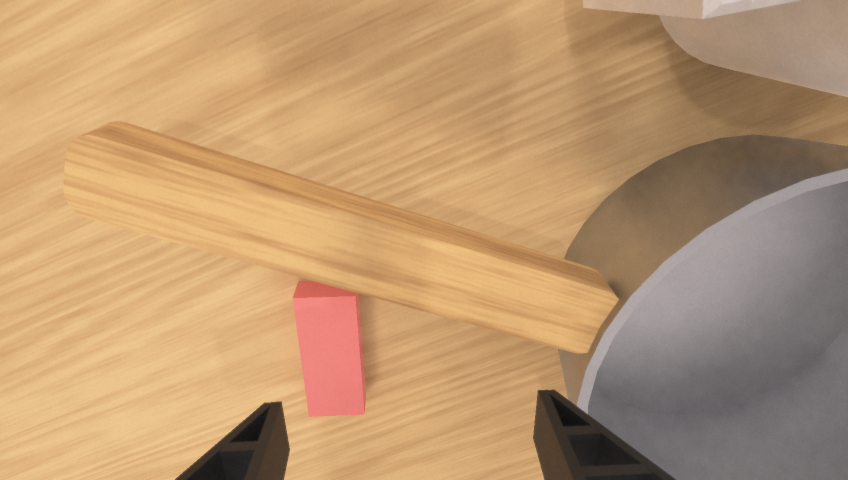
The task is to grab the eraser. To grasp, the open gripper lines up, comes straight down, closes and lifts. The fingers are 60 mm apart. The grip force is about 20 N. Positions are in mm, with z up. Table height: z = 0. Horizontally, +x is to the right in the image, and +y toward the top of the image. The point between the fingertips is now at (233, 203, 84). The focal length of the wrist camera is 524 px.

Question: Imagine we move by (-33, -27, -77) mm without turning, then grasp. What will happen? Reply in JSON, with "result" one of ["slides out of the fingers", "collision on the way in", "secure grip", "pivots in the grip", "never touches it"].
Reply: {"result": "secure grip"}
